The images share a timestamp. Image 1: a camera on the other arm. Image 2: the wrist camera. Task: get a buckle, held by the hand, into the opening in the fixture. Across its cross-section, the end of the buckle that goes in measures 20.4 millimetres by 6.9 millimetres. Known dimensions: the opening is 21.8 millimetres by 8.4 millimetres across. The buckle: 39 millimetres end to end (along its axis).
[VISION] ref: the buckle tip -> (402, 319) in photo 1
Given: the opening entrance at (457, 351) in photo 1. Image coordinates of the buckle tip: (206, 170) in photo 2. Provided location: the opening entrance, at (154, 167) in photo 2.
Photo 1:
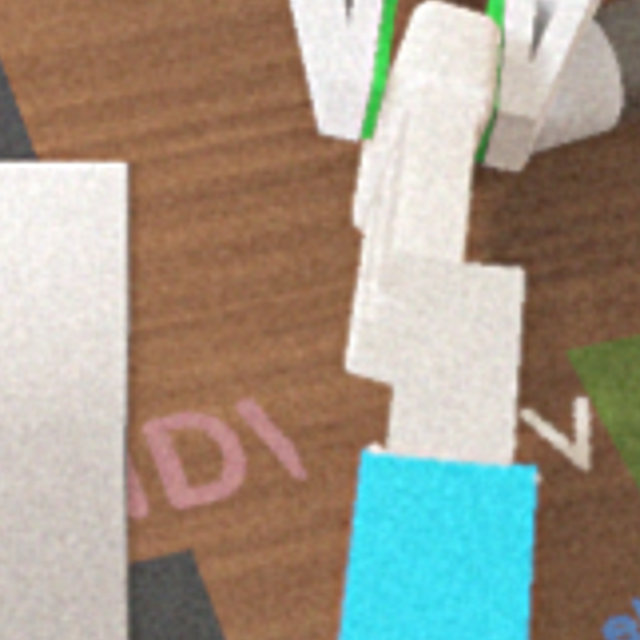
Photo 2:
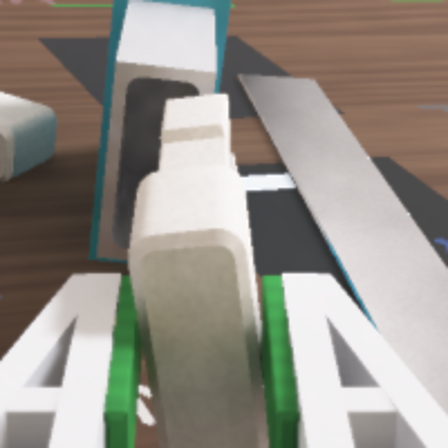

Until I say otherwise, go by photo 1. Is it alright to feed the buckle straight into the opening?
Not yet. Swing the buckle's rear end 2° closer to the camera, pivoting on its tip. Roll it 14° clockwise, as seen from its rear end. Move the buckle 5.9 mm right and 1.3 mm farther from the camera. Then slide it straight in.
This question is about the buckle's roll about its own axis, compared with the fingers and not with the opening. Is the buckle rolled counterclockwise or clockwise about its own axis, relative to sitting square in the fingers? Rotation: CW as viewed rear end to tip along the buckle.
counterclockwise
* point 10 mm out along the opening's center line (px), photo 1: (463, 283)
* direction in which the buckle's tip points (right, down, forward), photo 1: [-0.04, 0.73, -0.68]
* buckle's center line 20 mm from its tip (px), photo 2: (204, 254)
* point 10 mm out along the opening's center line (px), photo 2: (151, 202)
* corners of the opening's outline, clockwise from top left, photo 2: (127, 75), (201, 83), (179, 254), (110, 247)
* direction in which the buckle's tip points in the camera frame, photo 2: [0.01, -0.43, 0.90]
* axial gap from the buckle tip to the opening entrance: 2.4 mm
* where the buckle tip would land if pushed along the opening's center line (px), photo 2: (206, 162)
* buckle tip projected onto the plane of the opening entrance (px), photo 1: (400, 336)
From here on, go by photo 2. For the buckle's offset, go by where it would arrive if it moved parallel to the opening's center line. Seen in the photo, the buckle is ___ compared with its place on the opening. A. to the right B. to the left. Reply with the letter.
A
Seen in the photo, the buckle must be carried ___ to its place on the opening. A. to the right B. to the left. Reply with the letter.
B
